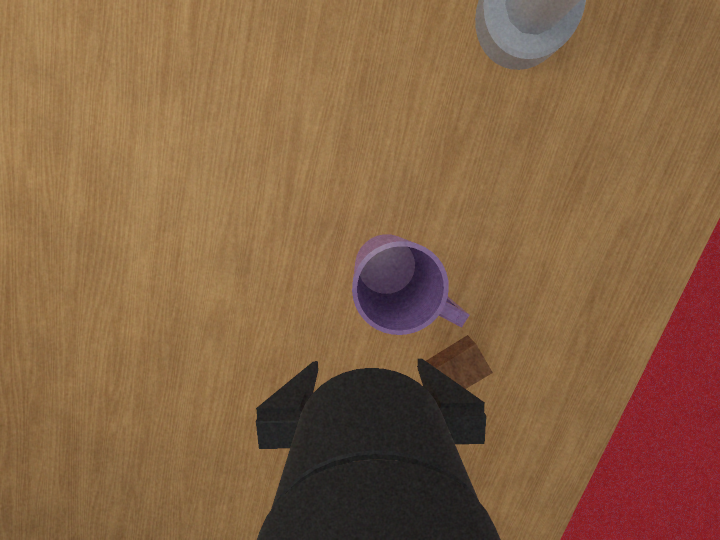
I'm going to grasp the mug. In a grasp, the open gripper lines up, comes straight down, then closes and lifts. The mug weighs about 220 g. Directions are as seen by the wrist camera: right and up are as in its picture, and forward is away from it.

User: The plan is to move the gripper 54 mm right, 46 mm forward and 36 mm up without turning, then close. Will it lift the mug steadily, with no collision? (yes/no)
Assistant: yes

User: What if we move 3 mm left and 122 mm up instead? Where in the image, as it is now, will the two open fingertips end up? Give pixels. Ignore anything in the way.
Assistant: [312, 156] and [411, 153]

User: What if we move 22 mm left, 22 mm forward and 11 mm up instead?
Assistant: [290, 336] and [377, 334]
